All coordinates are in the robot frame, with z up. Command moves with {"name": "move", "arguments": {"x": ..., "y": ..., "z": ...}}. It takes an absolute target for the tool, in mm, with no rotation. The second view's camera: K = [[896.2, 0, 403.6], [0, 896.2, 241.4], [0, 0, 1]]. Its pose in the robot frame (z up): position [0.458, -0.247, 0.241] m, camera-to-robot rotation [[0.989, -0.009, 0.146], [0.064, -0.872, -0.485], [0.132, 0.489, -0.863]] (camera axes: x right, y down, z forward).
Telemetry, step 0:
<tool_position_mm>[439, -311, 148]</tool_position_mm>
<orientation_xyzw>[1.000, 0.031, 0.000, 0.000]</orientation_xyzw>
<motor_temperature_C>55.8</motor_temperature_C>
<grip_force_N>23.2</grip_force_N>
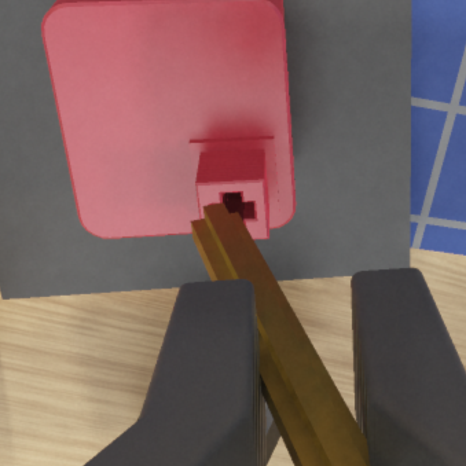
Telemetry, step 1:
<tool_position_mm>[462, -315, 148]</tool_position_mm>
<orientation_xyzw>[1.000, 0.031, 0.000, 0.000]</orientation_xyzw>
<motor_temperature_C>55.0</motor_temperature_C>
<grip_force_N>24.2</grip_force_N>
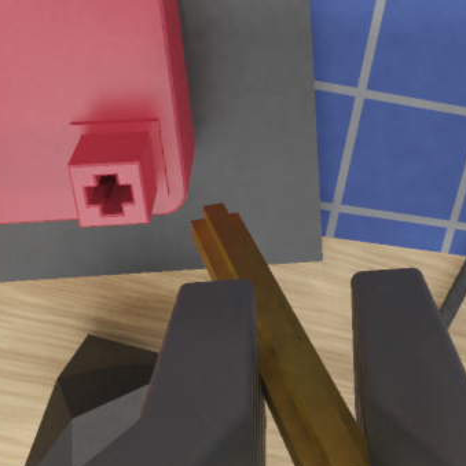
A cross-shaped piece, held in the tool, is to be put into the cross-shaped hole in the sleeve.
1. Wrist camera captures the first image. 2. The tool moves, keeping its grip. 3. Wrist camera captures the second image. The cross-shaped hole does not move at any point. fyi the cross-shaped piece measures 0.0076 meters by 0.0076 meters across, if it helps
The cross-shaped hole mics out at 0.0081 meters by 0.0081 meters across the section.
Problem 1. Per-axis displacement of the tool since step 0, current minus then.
[23, -4, 0]
